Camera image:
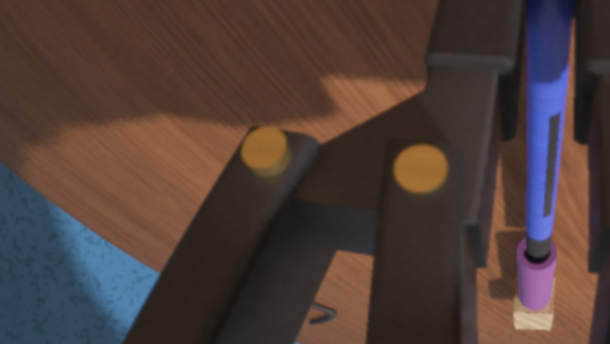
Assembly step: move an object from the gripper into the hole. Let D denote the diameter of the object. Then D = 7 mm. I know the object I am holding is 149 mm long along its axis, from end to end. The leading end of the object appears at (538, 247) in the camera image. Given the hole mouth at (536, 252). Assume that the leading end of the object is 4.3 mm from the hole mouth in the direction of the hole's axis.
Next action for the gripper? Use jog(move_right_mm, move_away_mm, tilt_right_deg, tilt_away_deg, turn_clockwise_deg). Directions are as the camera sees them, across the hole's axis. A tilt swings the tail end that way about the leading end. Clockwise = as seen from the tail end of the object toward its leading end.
jog(-0.3, 0.0, 0, 0, 0)
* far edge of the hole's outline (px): (537, 239)
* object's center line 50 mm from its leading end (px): (542, 166)
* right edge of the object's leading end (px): (546, 247)
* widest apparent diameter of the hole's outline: 27 px
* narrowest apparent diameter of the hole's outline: 25 px
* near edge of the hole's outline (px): (536, 264)
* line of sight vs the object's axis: 20 deg
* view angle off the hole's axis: 20 deg
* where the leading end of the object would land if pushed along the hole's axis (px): (537, 252)
